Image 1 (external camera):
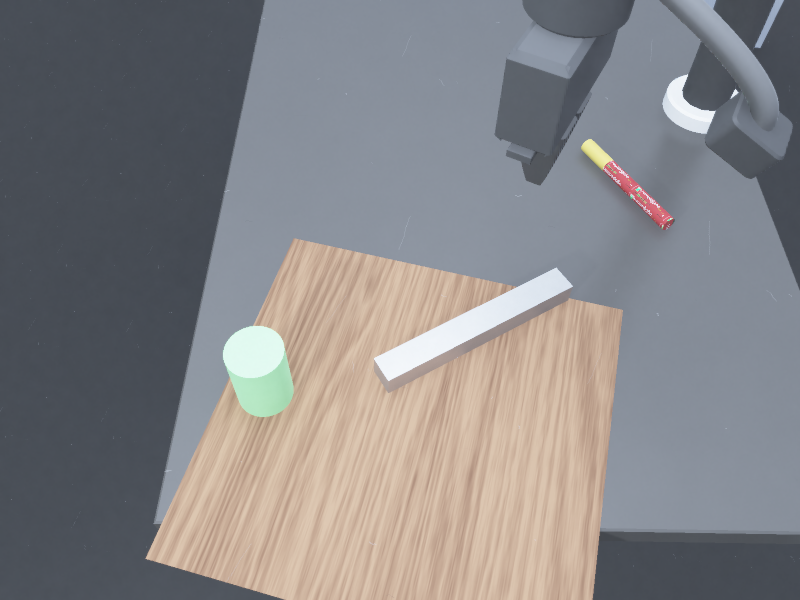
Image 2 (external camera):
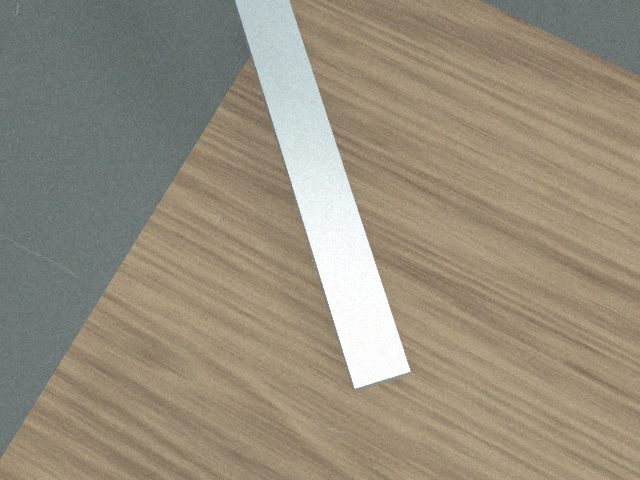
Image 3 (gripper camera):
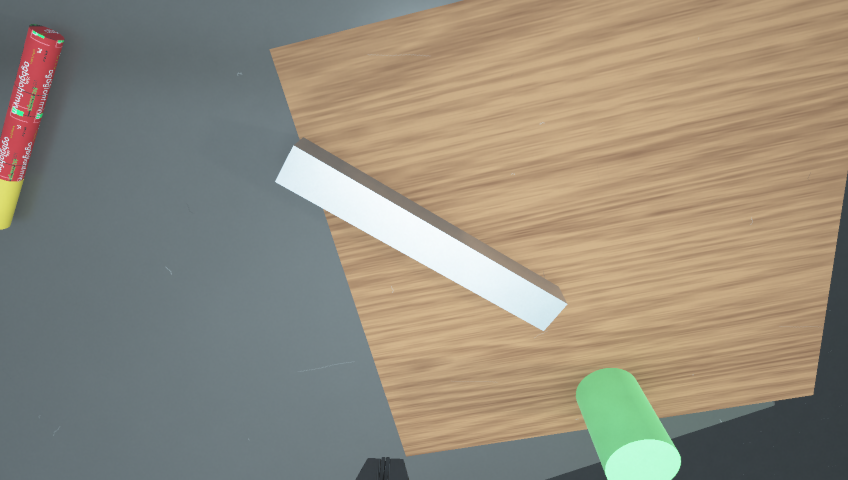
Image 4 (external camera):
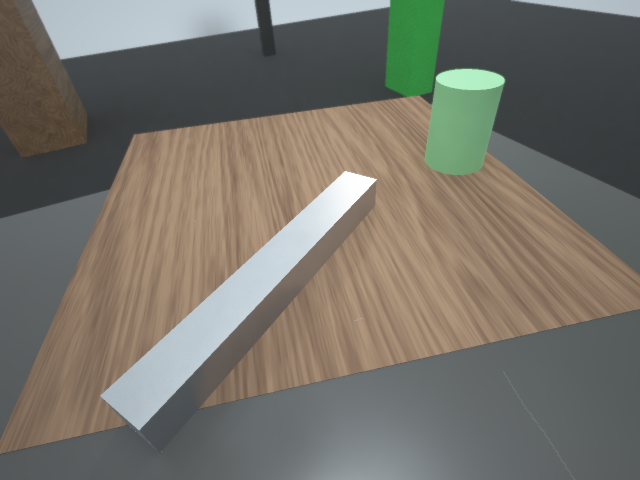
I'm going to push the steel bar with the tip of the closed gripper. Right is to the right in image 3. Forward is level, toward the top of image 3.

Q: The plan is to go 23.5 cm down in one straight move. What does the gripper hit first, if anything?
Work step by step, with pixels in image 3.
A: Path of the gripper's tip: (386, 470) to (414, 191)
Height above the table: 20.9 cm to -2.7 cm
After 18.6 cm, a finger hits the steel bar at (412, 213).
Answer: The steel bar
